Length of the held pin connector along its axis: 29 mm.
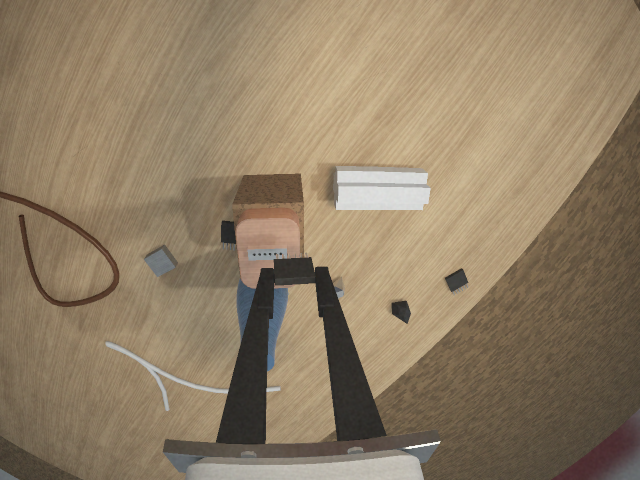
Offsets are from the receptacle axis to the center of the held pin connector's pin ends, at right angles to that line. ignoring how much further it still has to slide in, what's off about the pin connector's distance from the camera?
it's too close

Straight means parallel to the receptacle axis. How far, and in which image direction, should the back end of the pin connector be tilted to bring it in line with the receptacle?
3° to the left

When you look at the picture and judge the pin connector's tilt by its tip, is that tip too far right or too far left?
The tip is too far left.

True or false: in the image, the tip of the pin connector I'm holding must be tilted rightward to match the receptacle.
True

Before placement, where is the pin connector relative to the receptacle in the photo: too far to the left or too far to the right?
It's too far to the right.

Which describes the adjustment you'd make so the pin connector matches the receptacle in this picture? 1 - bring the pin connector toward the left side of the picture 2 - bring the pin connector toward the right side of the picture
1

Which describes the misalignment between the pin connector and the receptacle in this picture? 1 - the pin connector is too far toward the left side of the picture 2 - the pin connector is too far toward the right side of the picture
2
